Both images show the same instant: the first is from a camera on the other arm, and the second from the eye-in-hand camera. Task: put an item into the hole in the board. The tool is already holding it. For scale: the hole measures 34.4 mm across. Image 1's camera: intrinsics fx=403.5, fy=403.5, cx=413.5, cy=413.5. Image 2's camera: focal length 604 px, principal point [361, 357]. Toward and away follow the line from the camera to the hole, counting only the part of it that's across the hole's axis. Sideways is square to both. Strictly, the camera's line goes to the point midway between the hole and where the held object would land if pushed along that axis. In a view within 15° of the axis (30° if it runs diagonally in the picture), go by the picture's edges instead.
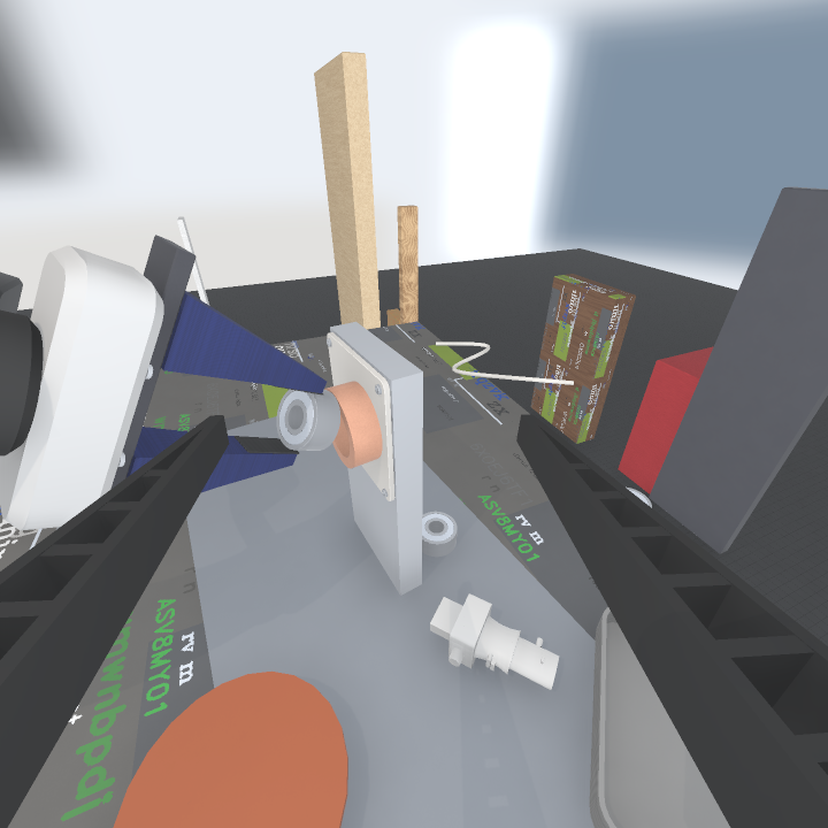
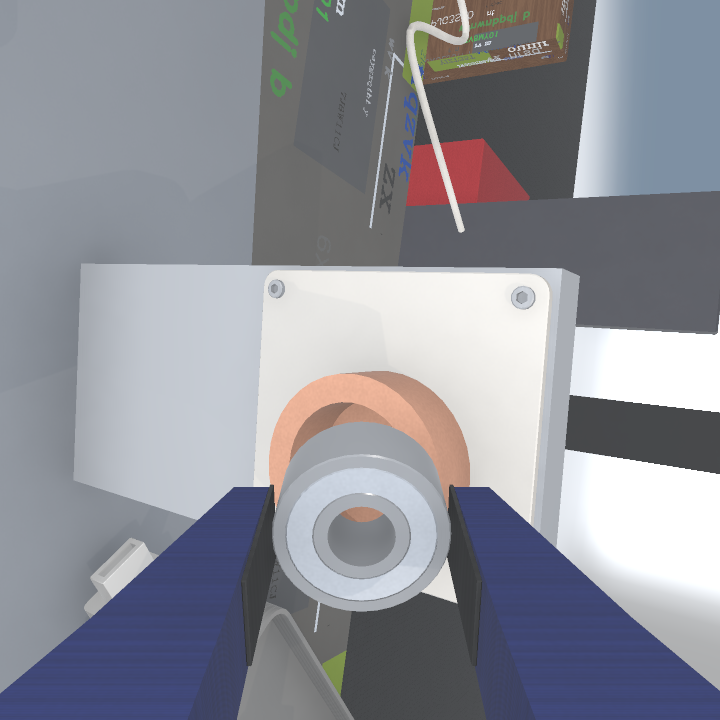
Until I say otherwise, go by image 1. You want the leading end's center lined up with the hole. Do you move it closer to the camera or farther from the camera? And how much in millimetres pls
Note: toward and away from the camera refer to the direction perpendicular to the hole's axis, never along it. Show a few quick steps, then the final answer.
Image 1: leading end at [319, 419], hole at [337, 428]
Image 2: leading end at [361, 495], hole at [347, 475]
Let g be the gap along the axis, d the offset away from image 1's camera, and s the offset downward in image 1
s ≈ -7.8 mm
In image 1 it looks 7.9 mm out along the axis: 0.97 g + 0.24 d = 7.9
In image 2 it looks 4.8 mm across the axis (down is positive): -0.99 d + 0.15 s = 4.8
Solving: g = 9.6 mm, d = -6.0 mm
Final answer: Farther, 6.0 mm
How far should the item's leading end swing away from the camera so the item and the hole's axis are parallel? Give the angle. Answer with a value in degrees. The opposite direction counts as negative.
-30
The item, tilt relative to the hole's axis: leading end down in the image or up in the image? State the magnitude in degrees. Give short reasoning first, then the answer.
Leading end at [319, 419]
10 mm back along its center line: [304, 418]
If it were straight, that would be at [301, 425]
The difference has a component of 5.7 px up in the image
At about 1.89 px/mm, that's 5.7 / 1.89 = 3.0 mm
Its tail end leans asin(3.0 / 10) = 17° that way, so its leading end points down in the image
Final answer: Down, 17 degrees
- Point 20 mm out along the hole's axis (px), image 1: [303, 439]
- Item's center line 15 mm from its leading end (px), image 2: [361, 535]
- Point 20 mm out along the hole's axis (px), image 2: [294, 493]
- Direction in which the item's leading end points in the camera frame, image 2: [0.00, -0.28, 0.96]
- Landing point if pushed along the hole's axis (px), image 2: [384, 486]
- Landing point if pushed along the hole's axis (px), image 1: [335, 414]
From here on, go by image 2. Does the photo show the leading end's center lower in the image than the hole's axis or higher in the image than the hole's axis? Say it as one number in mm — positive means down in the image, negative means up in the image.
5.1
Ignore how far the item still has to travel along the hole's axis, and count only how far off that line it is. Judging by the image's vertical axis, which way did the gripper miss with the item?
Down
